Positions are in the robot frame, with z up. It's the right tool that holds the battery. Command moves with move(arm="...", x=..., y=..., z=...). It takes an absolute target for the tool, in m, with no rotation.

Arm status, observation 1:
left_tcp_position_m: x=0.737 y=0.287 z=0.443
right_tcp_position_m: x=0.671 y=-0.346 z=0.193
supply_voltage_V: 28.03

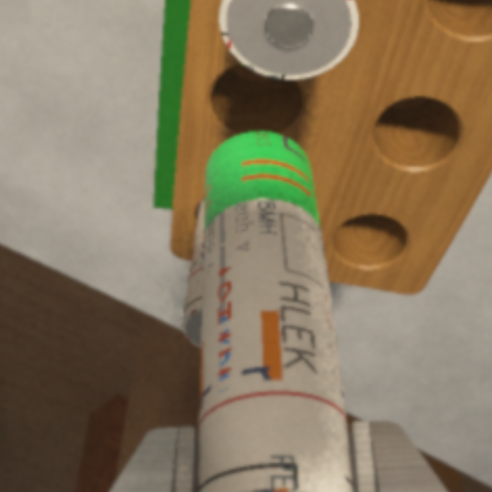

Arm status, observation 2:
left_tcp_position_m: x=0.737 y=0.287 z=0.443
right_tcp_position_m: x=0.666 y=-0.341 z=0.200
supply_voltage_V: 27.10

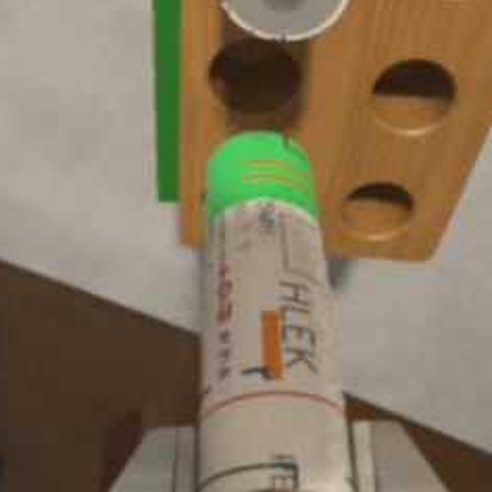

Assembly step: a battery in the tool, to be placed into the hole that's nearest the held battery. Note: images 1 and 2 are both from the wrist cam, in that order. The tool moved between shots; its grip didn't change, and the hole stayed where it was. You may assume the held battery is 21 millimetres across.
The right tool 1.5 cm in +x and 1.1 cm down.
move(arm="right", x=0.681, y=-0.341, z=0.189)
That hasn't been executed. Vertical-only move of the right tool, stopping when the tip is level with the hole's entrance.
move(arm="right", x=0.666, y=-0.341, z=0.162)
